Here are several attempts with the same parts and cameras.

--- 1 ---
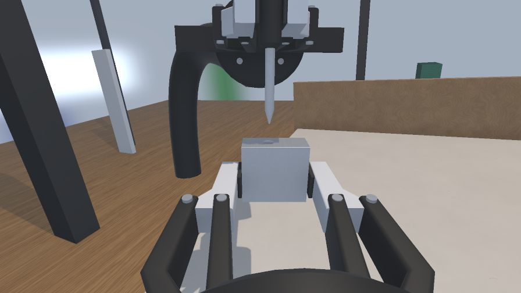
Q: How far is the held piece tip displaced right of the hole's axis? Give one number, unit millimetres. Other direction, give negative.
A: +0.3

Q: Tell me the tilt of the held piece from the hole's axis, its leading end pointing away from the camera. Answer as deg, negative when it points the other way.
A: -6.7

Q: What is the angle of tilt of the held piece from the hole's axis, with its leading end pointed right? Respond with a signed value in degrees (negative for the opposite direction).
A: +0.3
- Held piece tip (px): (269, 123)
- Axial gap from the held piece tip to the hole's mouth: 11.1 mm

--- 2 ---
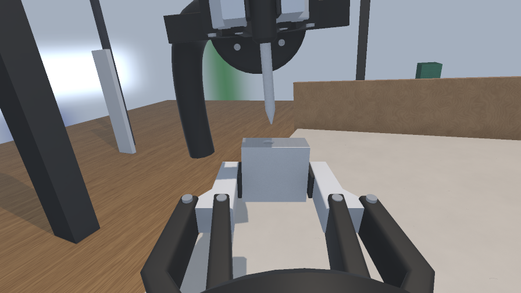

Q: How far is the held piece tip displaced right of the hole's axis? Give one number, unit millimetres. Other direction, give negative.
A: +1.4

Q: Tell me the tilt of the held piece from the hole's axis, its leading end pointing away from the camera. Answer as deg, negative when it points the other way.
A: +0.7

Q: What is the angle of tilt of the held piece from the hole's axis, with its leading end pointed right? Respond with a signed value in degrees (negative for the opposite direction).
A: +5.3
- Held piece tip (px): (271, 123)
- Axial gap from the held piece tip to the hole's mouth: 13.0 mm

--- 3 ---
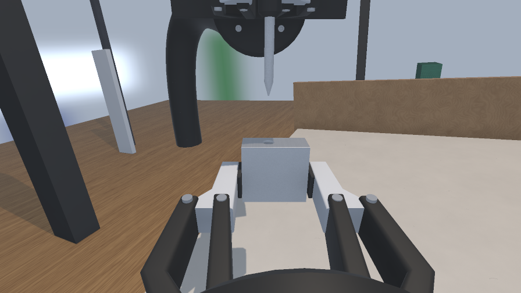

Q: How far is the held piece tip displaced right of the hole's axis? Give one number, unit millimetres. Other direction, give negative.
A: -0.4

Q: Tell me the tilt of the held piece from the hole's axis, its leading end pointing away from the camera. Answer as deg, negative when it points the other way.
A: +0.5

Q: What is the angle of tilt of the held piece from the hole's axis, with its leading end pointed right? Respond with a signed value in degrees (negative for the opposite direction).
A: 0.0
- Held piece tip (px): (268, 95)
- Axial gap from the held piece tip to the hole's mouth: 25.0 mm

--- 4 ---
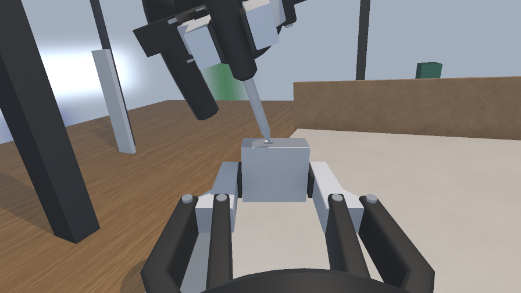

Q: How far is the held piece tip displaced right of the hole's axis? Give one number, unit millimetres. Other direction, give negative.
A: +0.6

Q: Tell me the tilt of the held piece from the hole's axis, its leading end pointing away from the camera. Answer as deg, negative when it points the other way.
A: +17.3

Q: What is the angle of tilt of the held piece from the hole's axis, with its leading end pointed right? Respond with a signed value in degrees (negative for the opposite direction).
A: +16.3
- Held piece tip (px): (269, 142)
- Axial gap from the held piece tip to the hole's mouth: 1.9 mm

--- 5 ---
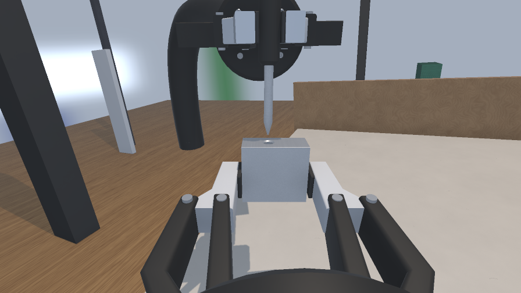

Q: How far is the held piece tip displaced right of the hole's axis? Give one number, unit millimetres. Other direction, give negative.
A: -0.4

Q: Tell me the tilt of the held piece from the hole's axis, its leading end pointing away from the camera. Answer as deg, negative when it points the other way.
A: -3.9

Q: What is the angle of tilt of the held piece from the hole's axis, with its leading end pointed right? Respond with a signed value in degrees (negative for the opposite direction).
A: 0.0
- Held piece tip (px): (267, 134)
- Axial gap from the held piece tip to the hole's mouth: 2.7 mm

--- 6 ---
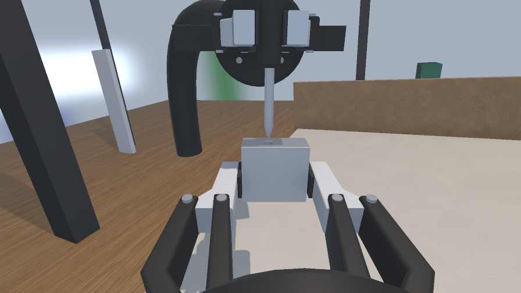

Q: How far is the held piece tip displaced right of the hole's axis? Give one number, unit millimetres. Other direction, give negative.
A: 0.0

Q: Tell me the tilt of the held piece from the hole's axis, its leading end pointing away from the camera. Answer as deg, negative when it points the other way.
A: 0.0

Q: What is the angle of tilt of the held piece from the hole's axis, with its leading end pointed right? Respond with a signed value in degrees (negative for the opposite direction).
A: 0.0
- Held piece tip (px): (268, 138)
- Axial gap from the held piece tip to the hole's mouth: 1.9 mm

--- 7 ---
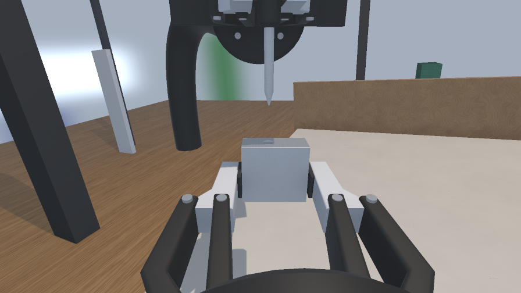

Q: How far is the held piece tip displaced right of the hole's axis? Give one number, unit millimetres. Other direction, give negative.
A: -0.1

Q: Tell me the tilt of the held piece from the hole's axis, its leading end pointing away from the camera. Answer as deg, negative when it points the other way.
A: +0.4

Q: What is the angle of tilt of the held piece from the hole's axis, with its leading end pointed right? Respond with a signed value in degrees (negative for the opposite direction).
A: +0.8
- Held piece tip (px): (268, 105)
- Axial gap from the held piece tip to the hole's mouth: 20.3 mm

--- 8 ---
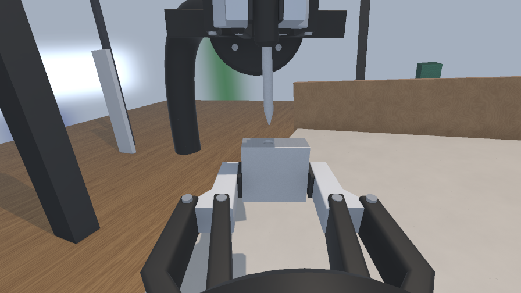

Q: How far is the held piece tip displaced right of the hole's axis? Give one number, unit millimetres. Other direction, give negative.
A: +0.3

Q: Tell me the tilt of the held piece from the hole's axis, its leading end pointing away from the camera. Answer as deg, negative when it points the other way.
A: -0.2

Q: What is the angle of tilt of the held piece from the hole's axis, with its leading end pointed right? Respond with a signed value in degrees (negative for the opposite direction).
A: +2.7
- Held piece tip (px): (269, 124)
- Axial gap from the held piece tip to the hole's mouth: 11.6 mm
